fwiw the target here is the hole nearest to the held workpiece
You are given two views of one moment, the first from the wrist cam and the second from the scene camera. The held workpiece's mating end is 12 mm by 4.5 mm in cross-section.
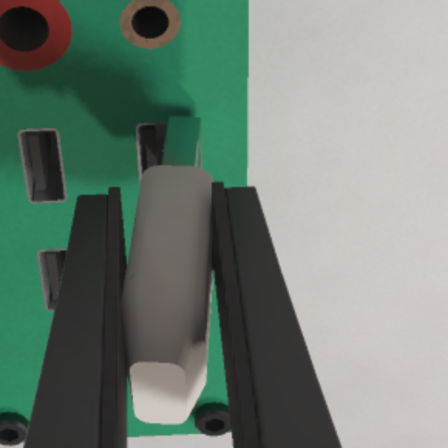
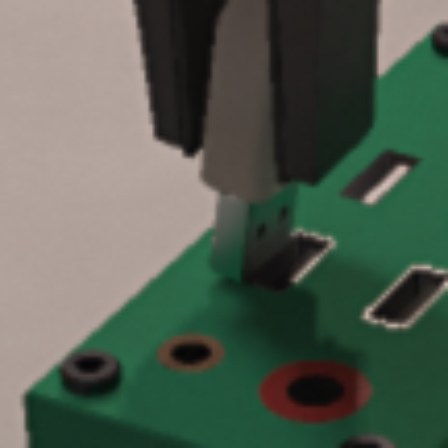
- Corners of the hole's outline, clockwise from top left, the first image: (138, 125), (174, 123), (177, 194), (143, 195)
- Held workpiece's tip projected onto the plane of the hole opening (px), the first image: (185, 145)
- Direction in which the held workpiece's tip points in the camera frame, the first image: [0.11, -0.60, 0.79]
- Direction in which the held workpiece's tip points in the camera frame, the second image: [-0.17, 0.77, 0.61]
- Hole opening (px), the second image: (289, 261)

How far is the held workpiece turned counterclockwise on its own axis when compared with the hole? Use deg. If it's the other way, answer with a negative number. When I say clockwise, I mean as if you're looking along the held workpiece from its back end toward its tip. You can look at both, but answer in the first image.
0
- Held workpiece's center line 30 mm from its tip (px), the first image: (166, 327)
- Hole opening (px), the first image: (158, 160)
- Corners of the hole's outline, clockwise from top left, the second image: (244, 281), (297, 232), (333, 242), (280, 292)

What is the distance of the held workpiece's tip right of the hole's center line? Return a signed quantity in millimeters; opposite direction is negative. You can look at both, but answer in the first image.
3.9

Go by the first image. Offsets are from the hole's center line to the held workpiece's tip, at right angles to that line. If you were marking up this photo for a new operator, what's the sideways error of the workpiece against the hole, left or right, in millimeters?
Right, 3.9 mm
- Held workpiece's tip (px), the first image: (185, 149)

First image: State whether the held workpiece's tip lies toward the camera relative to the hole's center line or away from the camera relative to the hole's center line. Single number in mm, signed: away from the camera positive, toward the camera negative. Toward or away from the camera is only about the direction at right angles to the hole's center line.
-2.3

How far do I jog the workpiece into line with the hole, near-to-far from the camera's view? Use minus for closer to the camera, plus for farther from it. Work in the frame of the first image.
+2.3 mm
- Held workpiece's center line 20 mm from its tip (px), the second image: (269, 108)
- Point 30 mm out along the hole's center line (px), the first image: (165, 325)
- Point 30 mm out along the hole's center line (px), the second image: (281, 33)
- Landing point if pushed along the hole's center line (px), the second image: (250, 262)
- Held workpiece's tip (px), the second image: (250, 256)

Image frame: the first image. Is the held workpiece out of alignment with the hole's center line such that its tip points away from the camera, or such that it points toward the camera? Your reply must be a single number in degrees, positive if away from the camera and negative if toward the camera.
-4

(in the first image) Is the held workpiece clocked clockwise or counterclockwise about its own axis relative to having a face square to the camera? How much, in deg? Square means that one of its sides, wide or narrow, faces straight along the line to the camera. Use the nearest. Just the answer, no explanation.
Counterclockwise, 6 degrees

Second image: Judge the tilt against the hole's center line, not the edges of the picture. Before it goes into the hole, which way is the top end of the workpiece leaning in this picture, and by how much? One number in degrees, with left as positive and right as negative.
-8°
